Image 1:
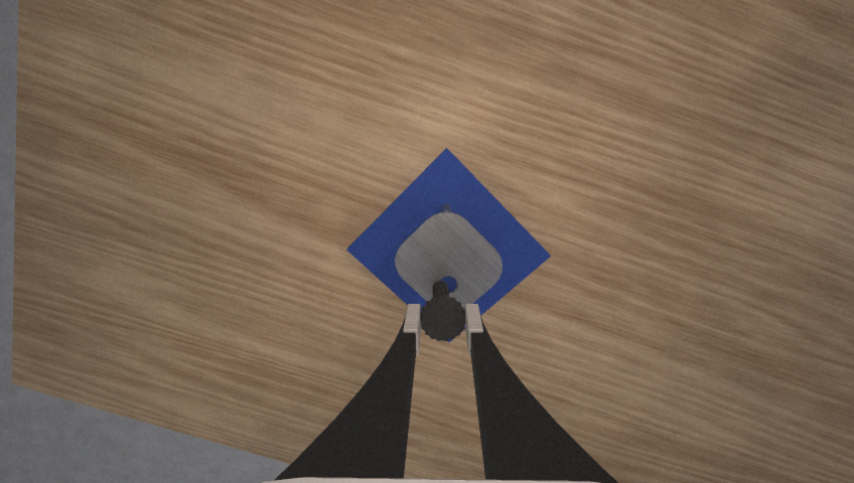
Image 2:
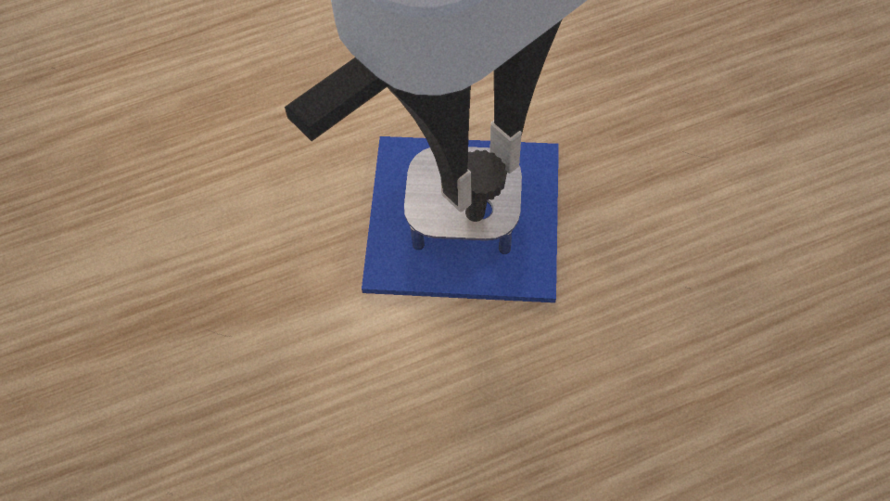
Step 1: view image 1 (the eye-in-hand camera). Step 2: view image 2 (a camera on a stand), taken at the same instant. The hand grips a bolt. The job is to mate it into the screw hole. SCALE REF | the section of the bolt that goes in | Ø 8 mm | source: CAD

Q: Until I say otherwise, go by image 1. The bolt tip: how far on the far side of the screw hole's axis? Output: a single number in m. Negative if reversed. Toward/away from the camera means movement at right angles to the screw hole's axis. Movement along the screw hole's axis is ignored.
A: 0.0005
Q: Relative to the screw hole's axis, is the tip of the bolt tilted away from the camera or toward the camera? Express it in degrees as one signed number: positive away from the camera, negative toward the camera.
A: -4
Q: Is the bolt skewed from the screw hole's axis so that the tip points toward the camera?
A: Yes
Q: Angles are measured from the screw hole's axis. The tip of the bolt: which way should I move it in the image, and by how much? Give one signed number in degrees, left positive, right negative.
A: -2°
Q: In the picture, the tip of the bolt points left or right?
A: left
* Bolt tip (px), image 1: (440, 287)
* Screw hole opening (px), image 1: (447, 285)
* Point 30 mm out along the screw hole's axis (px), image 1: (449, 313)
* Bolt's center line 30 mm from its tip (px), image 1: (443, 320)
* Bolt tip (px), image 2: (475, 213)
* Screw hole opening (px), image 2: (480, 208)
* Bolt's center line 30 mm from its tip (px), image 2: (480, 173)
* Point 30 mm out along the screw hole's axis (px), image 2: (481, 167)
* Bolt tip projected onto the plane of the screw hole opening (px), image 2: (475, 214)
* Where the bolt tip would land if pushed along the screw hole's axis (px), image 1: (440, 286)
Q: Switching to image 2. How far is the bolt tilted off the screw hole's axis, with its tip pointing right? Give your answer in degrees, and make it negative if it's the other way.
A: -4
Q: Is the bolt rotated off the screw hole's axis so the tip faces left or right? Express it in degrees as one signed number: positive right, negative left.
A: -4
